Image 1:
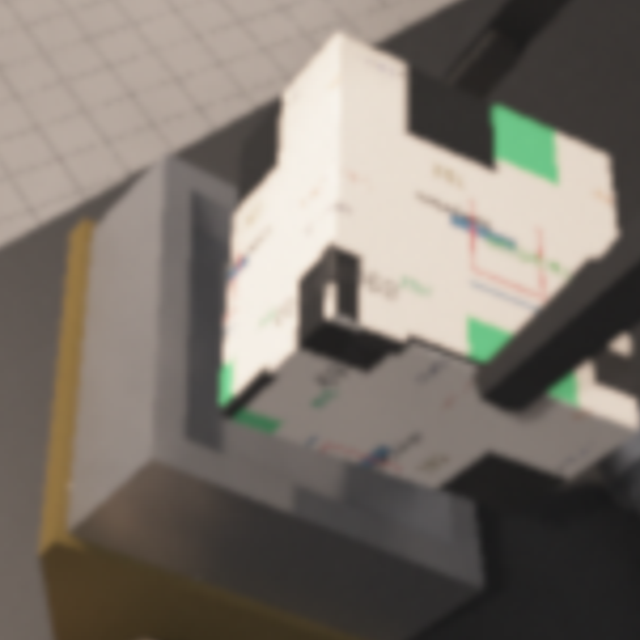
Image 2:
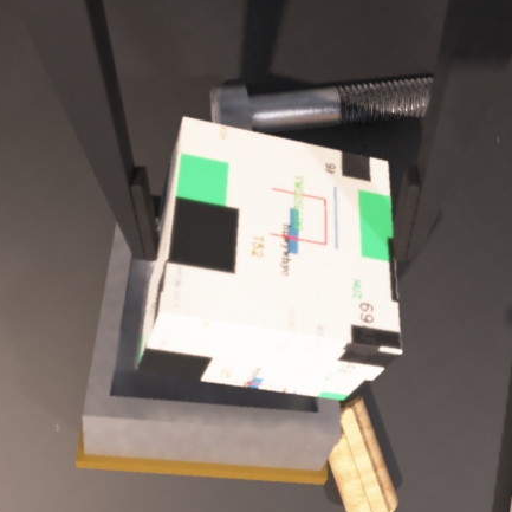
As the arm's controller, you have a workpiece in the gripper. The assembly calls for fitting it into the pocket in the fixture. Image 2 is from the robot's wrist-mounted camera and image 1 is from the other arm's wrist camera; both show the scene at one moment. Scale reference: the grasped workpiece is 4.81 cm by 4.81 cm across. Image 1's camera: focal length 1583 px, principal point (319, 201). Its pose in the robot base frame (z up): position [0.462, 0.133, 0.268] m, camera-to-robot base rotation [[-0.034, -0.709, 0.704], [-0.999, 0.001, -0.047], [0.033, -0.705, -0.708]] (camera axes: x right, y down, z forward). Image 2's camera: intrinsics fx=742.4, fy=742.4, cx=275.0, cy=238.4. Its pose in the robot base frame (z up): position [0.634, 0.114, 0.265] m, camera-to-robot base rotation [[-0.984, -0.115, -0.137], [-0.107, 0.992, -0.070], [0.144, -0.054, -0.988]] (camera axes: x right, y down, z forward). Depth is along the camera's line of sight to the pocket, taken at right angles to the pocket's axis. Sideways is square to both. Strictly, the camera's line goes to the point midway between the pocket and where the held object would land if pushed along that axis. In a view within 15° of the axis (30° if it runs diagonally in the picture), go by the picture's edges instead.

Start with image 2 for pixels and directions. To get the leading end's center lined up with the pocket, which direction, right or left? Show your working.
Leading end at (251, 291), pocket at (221, 315)
Gap along the axis ≈ 16.9 mm
Pushed straight in, it lands at (241, 328)
Its miss has a component of 22.9 px right
Scale that way ≈ 3.92 px/mm
Offset = 22.9 / 3.92 = 5.8 mm
So: Left
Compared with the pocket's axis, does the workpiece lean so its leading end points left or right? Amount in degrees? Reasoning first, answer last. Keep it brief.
Leading end at (251, 291)
20 mm back along its center line: (276, 248)
If it were straight, that would be at (265, 238)
The difference has a component of 12.2 px right
At about 4.63 px/mm, that's 12.2 / 4.63 = 2.6 mm
Its back end leans asin(2.6 / 20) = 7° that way, so its leading end points left
So: Left, 7°
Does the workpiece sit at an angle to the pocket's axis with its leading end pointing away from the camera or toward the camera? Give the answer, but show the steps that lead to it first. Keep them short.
If it were straight, the workpiece would be seen about 36° from end-on
It's seen about 32° from end-on
Its back end leans 36 - 32 = 4° toward the camera, so its leading end points away from the camera
So: Away
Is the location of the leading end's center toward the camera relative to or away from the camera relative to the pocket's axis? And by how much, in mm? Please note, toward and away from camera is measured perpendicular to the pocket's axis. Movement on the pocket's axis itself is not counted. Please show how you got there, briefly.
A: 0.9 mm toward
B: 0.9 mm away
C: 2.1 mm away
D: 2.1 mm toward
Image 2: leading end at (251, 291), pocket at (221, 315)
Image 1: leading end at (372, 325), pocket at (319, 363)
Let g be the gap along the axis, d the offset away from image 2's camera, and s the offset to the right in image 2
s ≈ 5.8 mm
In image 2 it looks 7.3 mm out along the axis: 0.55 g + 0.84 d - 0.02 s = 7.3
In image 1 it looks 9.7 mm out along the axis: 0.8 g + 0.29 d - 0.53 s = 9.7
Solving: g = 16.7 mm, d = -2.1 mm
So: D
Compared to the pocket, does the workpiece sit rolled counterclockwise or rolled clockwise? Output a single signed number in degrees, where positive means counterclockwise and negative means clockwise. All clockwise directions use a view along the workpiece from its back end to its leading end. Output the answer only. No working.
0
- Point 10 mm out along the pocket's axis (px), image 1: (358, 330)
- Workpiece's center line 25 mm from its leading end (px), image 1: (471, 238)
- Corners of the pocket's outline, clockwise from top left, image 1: (191, 189), (426, 304), (454, 547), (184, 439)
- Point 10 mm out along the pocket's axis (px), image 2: (226, 294)
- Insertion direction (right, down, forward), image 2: [-0.18, 0.62, 0.77]
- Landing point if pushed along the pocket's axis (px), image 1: (304, 384)
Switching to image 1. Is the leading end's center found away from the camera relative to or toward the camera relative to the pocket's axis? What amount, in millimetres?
Toward, 6.2 mm
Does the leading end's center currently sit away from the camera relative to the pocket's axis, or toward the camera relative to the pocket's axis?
Toward
